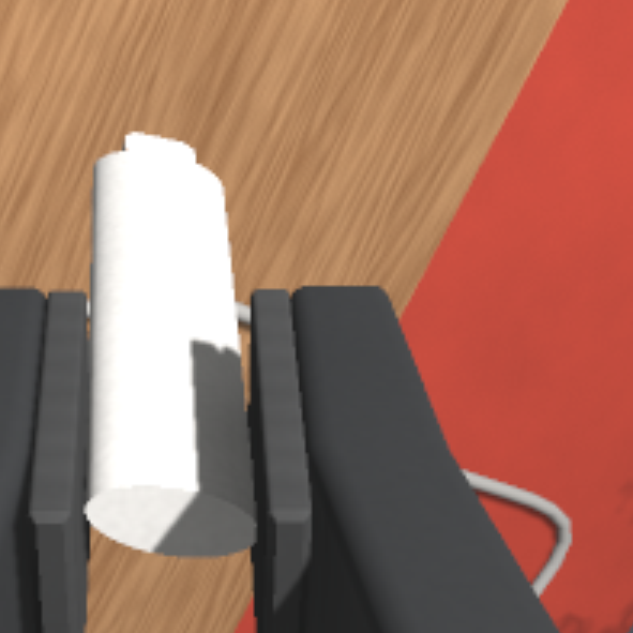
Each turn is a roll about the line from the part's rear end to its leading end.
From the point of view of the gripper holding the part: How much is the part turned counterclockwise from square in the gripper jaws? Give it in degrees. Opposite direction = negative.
-14
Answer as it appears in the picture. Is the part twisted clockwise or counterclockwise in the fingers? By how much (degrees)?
14° clockwise
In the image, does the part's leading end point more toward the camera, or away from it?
away
